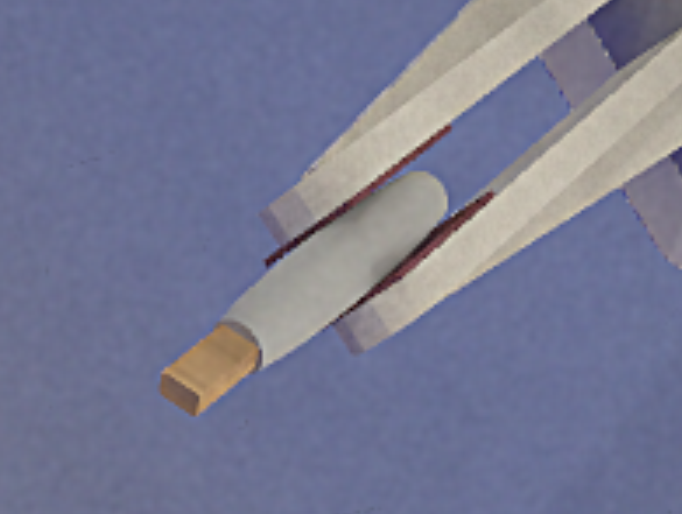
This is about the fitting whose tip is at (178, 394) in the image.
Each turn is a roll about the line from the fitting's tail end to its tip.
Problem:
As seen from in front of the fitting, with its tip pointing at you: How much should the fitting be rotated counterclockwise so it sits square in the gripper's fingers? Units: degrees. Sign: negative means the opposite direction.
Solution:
-31
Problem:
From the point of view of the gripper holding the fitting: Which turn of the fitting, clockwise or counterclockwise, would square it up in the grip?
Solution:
Counterclockwise
